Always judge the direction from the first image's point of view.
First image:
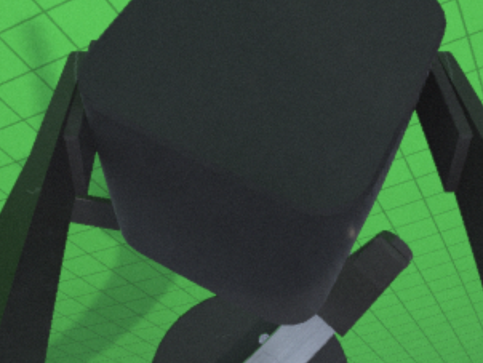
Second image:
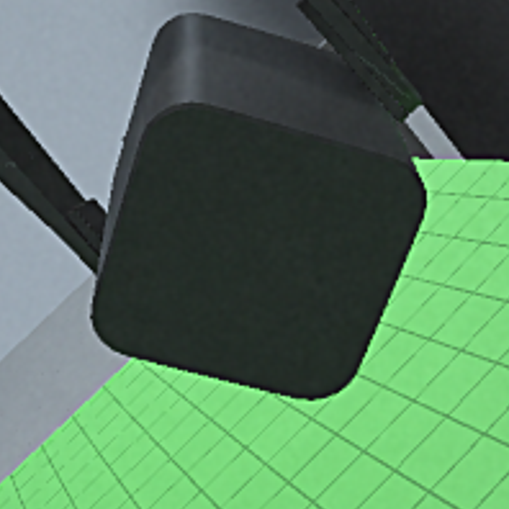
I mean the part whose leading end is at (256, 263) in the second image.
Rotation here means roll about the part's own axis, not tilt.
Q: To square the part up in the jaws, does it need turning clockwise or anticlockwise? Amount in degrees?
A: 30° anticlockwise
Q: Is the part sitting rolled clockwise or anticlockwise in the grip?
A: Clockwise
